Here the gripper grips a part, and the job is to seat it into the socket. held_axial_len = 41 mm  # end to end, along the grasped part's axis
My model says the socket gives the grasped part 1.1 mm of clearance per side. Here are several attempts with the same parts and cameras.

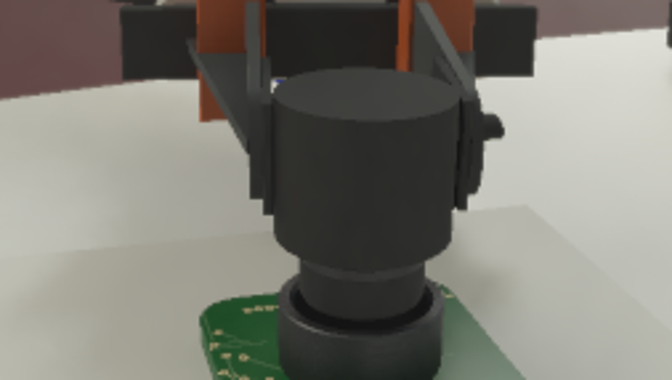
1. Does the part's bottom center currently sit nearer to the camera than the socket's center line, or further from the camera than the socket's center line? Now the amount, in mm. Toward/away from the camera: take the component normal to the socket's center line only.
0.0 mm

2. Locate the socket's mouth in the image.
[361, 295]

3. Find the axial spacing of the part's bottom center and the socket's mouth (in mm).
1.0 mm

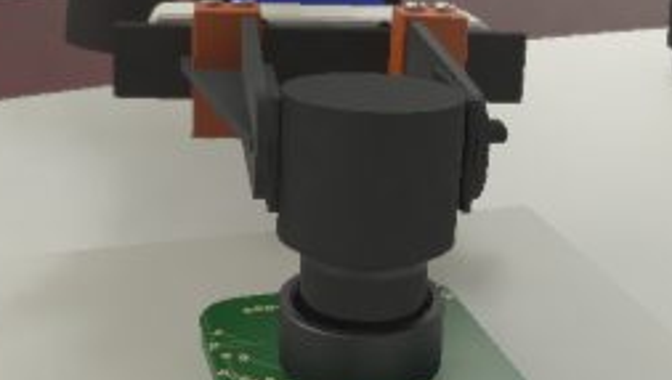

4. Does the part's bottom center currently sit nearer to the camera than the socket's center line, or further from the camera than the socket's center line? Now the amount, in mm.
nearer, 2.2 mm

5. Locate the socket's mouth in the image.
[361, 295]

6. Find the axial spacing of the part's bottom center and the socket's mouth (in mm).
1.1 mm

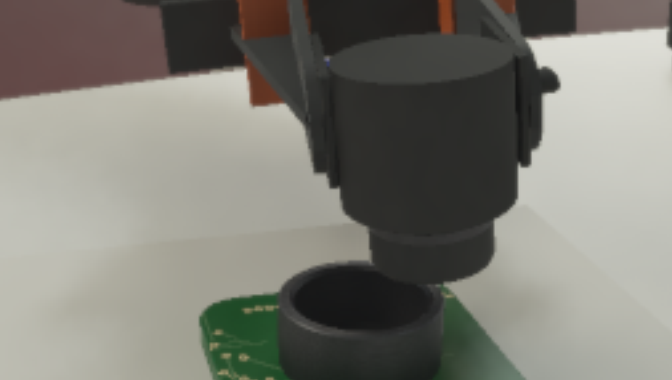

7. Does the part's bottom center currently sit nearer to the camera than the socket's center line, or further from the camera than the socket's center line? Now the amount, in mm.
further, 3.4 mm

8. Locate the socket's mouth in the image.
[361, 295]

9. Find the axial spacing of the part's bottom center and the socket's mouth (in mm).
7.7 mm

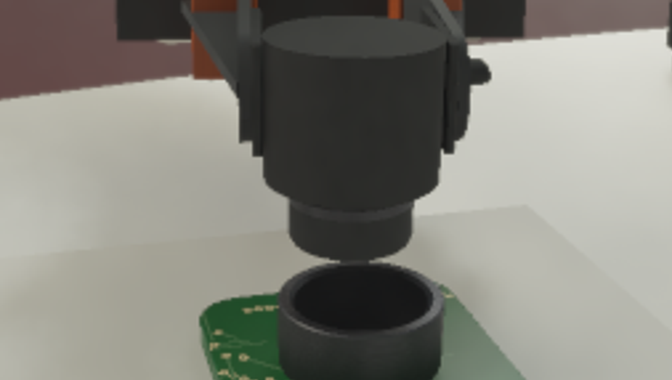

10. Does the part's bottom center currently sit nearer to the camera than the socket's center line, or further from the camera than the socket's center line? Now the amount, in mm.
further, 5.8 mm

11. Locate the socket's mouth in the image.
[361, 295]

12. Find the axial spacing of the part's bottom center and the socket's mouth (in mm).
10.4 mm
